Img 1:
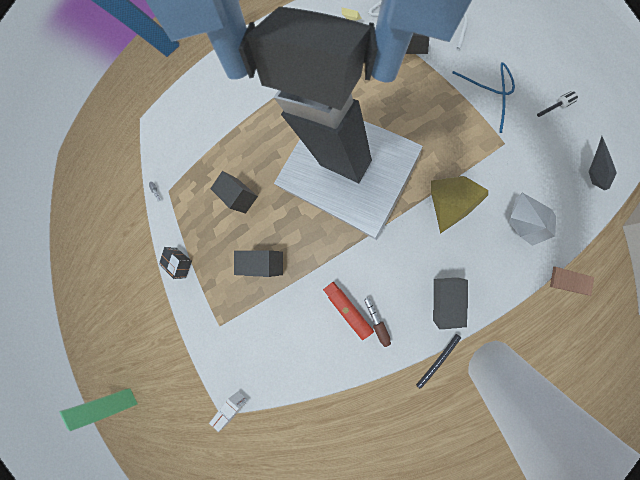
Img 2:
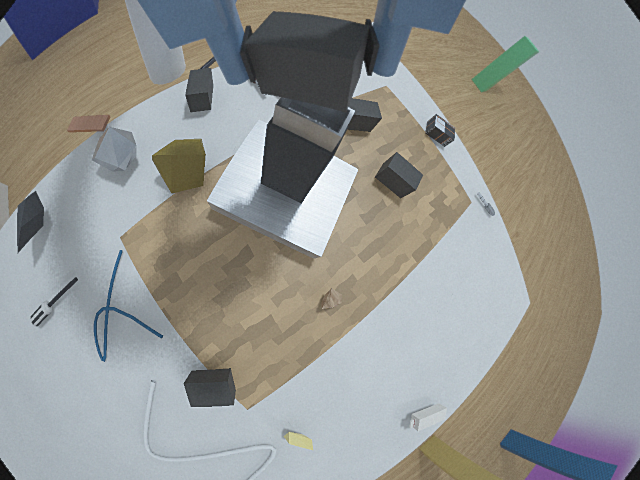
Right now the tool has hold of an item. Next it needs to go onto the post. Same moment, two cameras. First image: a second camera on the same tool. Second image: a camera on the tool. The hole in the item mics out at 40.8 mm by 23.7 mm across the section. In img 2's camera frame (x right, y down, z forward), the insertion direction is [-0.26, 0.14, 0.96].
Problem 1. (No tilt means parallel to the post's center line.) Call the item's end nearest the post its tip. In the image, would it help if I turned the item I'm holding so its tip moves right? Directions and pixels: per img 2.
No
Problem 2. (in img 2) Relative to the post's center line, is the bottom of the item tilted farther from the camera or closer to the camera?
farther
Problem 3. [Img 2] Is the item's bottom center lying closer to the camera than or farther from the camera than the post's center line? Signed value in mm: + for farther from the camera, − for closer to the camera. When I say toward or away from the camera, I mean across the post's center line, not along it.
2.7
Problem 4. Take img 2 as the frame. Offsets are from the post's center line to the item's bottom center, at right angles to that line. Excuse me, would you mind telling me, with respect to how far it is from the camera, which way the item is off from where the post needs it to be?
Too far from the camera
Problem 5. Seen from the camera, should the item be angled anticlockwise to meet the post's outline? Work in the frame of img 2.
No
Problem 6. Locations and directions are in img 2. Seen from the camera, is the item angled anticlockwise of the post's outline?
Yes
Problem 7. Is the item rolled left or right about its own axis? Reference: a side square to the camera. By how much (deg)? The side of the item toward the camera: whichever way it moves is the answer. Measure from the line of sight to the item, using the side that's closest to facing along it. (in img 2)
22 degrees left
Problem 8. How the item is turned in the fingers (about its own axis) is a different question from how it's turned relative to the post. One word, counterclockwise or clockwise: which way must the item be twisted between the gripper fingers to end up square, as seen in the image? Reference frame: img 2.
counterclockwise
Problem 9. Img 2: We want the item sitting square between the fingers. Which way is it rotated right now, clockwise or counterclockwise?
Right now it's rotated clockwise, by 22°.
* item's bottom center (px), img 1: [311, 79]
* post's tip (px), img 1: [309, 89]
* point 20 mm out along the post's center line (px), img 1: [297, 67]
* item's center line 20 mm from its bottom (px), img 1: [310, 51]
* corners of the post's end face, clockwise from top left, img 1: [292, 71], [348, 83], [329, 113], [273, 97]
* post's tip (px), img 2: [316, 106]
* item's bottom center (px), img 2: [311, 83]
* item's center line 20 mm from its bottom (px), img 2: [310, 55]
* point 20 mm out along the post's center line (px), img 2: [327, 82]
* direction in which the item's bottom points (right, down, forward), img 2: [0.01, 0.10, 1.00]
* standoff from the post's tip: 13.7 mm
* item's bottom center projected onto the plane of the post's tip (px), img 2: [305, 99]
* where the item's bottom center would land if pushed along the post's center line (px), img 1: [318, 94]
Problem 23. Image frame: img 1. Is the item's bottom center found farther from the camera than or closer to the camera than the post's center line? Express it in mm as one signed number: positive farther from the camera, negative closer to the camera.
-6.7
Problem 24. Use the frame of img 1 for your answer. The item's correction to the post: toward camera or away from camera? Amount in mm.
Away from camera, 6.7 mm.
